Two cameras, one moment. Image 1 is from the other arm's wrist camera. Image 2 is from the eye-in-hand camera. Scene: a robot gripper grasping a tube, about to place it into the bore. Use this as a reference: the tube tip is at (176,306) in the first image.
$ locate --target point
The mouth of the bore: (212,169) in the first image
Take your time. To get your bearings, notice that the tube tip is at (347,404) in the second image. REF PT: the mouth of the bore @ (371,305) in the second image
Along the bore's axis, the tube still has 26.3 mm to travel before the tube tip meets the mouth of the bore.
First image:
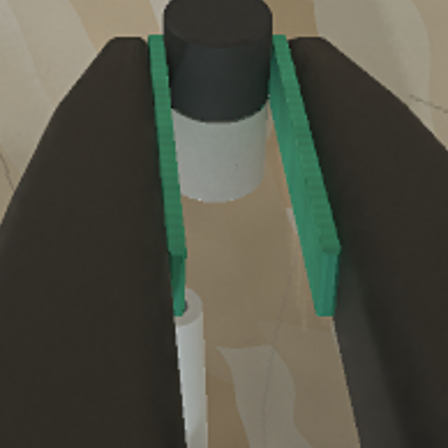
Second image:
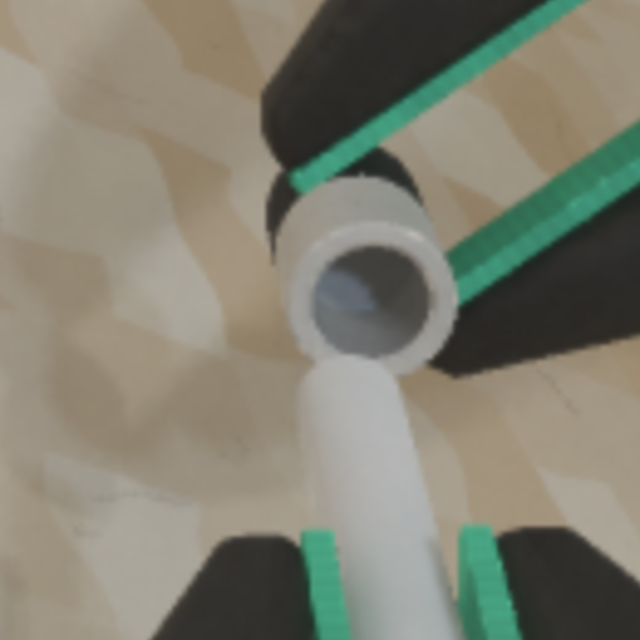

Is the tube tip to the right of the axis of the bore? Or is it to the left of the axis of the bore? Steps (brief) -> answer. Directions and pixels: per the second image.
Leading end at (347,404), bore at (371,305)
Gap along the axis ≈ 26.3 mm
Pushed straight in, it lands at (315,280)
Its miss has a component of 47.6 px left
Scale that way ≈ 13.3 px/mm
Offset = 47.6 / 13.3 = 3.6 mm
So: left

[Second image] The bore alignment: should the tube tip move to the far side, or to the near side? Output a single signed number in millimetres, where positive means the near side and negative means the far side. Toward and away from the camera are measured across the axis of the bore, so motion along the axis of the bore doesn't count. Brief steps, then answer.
The second image: leading end at (347,404), bore at (371,305)
The first image: leading end at (176,306), bore at (212,169)
Let g be the gap along the axis, d the offset away from the second image's camera, and s the offset to the right in the second image
s ≈ -3.6 mm
In the second image it looks 5.8 mm out along the axis: 0.34 g + 0.94 d + 0.02 s = 5.8
In the first image it looks 18.7 mm out along the axis: 0.76 g - 0.27 d + 0.59 s = 18.7
Solving: g = 26.2 mm, d = -3.2 mm
So: -3.2

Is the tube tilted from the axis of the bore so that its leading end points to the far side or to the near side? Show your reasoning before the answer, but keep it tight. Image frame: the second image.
If it were straight, the tube would be seen about 21° from end-on
It's seen about 25° from end-on
Its back end leans 25 - 21 = 4° to the far side, so its leading end points to the near side
So: near side
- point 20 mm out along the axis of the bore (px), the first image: (208,284)
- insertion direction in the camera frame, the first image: [-0.02, -0.87, -0.49]
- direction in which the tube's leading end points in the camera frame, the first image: [-0.08, -0.85, -0.52]
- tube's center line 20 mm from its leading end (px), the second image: (378,542)
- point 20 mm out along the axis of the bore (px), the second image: (400,398)
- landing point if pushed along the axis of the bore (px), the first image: (179,157)

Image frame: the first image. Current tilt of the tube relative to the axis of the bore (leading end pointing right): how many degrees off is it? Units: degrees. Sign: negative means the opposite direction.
-3

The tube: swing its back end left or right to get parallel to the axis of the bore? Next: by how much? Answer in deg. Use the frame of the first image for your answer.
left, 3°
